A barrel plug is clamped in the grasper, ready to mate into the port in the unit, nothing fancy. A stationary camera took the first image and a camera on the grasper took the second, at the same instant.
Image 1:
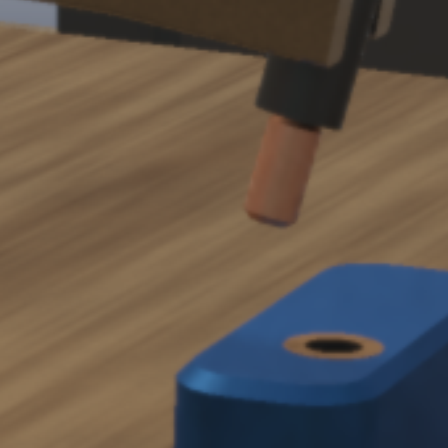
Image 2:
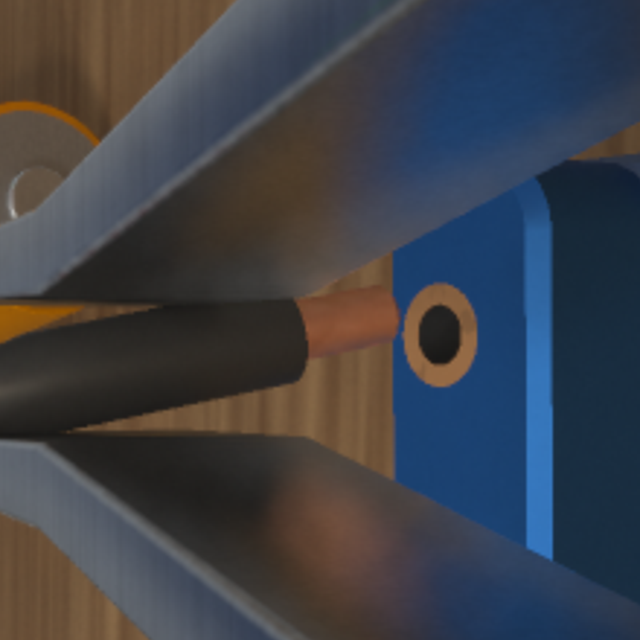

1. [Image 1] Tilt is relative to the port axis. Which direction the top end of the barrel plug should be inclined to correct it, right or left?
It should be inclined to the left.
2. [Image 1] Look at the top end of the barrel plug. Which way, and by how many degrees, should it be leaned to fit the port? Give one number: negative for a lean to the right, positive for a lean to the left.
+13.6°
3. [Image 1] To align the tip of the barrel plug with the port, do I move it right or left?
Right
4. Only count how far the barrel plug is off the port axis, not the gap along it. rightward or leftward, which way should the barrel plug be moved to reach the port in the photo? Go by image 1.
rightward
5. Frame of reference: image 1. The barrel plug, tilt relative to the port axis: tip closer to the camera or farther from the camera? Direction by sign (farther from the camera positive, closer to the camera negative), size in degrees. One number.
-6.2
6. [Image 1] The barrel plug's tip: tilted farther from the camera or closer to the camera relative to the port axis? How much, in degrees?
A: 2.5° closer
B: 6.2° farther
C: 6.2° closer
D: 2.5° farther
C
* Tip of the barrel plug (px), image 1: (267, 222)
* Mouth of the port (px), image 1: (333, 346)
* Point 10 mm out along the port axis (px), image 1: (337, 249)
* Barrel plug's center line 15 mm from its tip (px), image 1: (308, 78)
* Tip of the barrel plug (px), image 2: (389, 312)
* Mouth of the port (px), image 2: (439, 335)
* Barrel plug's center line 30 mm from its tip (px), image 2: (88, 373)
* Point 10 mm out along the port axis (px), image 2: (360, 335)
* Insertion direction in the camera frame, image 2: [0.89, -0.01, 0.46]
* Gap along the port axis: 13 mm
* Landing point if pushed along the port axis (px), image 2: (490, 312)
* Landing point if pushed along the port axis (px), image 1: (263, 343)
